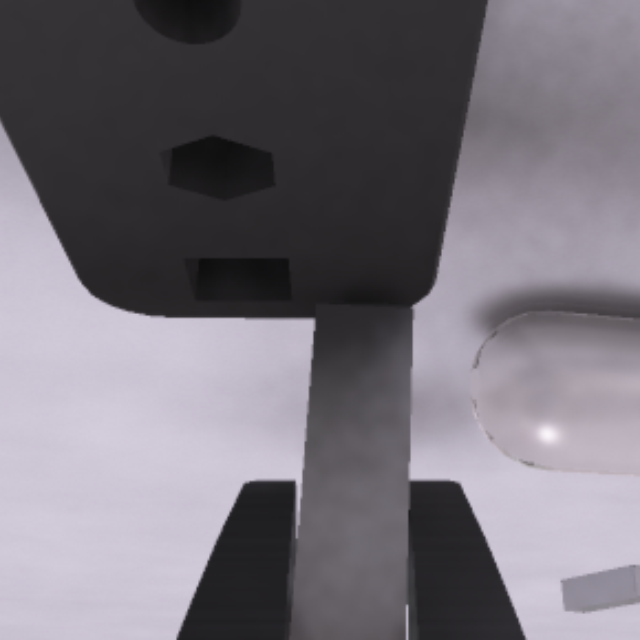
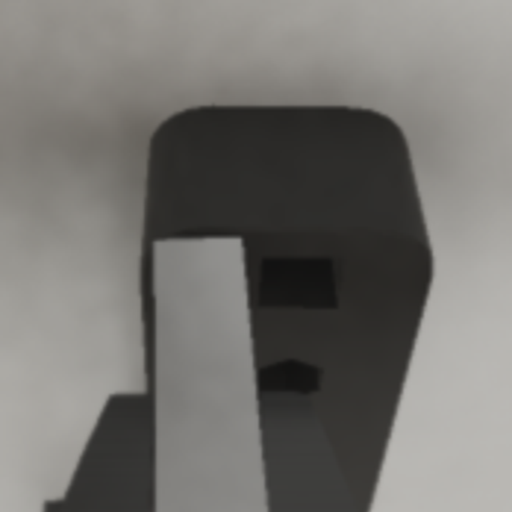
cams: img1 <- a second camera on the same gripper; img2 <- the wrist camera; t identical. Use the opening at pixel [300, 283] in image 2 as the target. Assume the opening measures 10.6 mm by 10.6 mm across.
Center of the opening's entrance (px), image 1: x=239, y=280
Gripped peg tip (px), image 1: x=364, y=319
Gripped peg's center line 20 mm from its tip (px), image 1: x=354, y=511
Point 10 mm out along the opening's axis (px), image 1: x=233, y=373
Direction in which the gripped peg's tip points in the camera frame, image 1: [0.05, -0.84, 0.55]
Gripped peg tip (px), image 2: x=198, y=263
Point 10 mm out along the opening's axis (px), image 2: x=306, y=352
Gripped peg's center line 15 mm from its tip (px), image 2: x=203, y=371
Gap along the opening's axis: 2 mm
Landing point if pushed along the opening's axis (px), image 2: x=198, y=252
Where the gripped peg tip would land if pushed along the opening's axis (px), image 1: x=364, y=304

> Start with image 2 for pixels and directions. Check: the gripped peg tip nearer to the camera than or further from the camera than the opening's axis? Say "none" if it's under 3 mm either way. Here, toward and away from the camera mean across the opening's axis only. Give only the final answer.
Nearer

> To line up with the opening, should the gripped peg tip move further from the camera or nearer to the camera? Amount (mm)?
7 mm further

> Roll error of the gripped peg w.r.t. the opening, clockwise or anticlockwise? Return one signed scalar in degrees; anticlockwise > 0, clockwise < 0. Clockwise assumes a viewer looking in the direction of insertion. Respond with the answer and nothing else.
1

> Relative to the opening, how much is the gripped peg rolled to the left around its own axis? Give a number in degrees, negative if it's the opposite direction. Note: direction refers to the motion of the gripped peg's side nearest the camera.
1

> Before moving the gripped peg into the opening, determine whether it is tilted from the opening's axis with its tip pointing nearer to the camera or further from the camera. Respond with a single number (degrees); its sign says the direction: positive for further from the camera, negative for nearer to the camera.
1

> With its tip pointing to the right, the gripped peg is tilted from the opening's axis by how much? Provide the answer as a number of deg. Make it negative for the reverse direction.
-3

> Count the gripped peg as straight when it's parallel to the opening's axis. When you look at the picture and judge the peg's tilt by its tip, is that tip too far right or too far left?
The tip is too far left.
